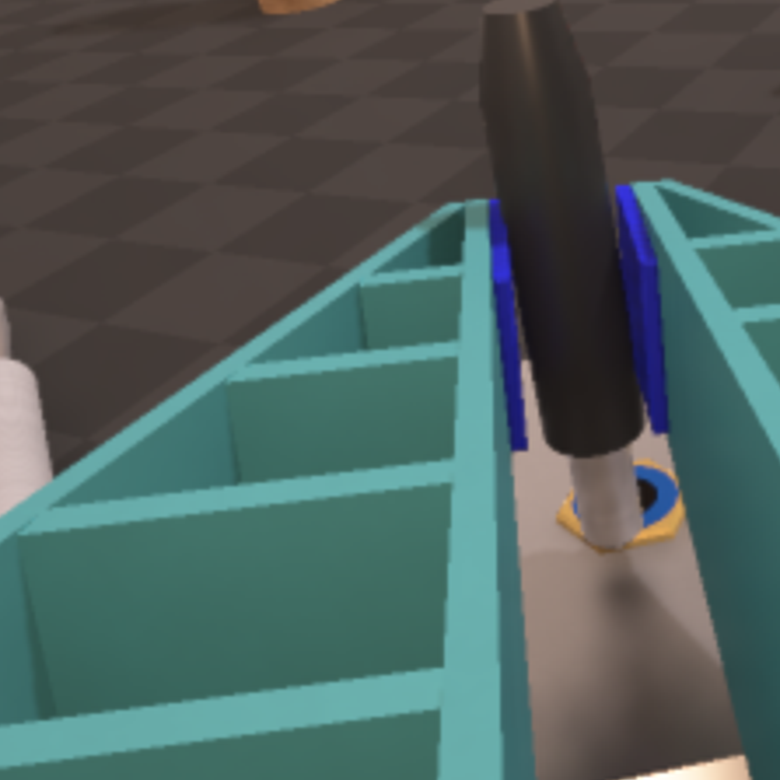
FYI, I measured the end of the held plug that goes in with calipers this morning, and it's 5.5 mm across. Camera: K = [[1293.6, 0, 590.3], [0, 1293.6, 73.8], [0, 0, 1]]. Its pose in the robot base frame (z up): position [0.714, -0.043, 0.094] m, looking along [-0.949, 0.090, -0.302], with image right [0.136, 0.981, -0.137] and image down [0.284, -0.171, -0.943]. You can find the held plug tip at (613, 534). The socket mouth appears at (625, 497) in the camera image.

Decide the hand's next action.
Move the held plug 1.5 mm right and 6.9 mm away from the camera. Then push it straight in.
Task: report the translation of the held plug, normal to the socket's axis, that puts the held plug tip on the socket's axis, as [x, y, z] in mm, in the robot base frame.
[-6.7, 1.9, 0.0]
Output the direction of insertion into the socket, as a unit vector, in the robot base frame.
[0.00, 0.00, -1.00]
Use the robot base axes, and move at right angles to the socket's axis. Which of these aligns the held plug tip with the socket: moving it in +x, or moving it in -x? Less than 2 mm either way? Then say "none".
-x
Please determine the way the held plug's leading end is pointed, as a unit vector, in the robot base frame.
[0.00, 0.02, -1.00]
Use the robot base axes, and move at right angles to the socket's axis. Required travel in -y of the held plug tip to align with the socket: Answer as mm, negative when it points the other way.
-1.9
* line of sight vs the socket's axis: 54°
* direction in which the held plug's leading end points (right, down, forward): [0.15, 0.94, 0.30]
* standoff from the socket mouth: 1.4 mm
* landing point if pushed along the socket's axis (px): (615, 547)
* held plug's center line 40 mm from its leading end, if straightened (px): (546, 107)
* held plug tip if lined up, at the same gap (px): (623, 484)
